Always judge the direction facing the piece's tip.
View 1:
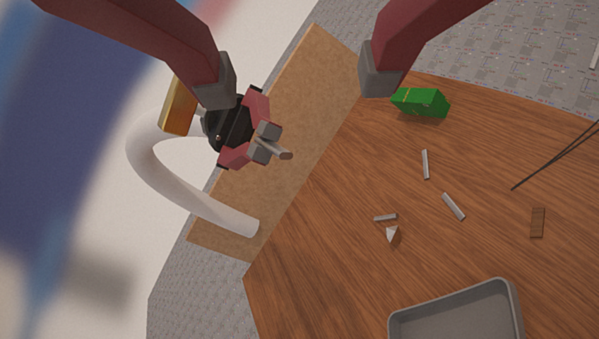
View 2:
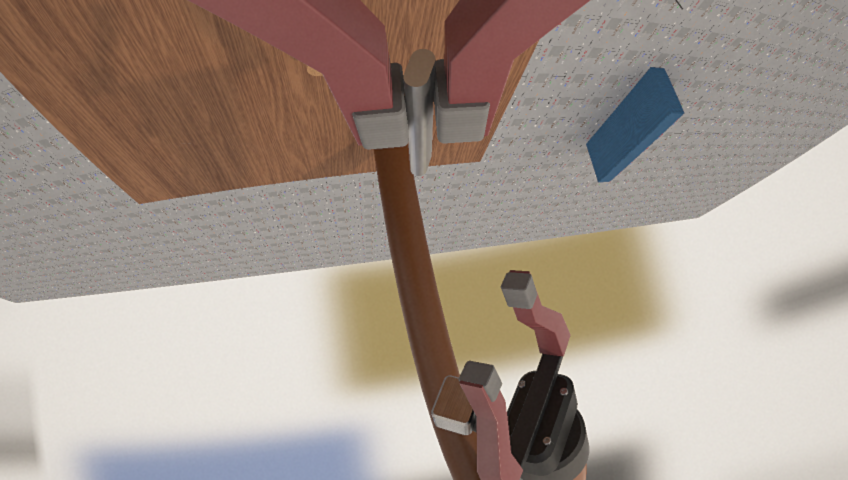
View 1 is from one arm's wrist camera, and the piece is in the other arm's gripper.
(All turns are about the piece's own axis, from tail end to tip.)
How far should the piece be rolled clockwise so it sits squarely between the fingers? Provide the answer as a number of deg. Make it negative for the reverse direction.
20.9

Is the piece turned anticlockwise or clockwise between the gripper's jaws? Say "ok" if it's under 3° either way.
anticlockwise

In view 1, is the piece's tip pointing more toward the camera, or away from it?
toward
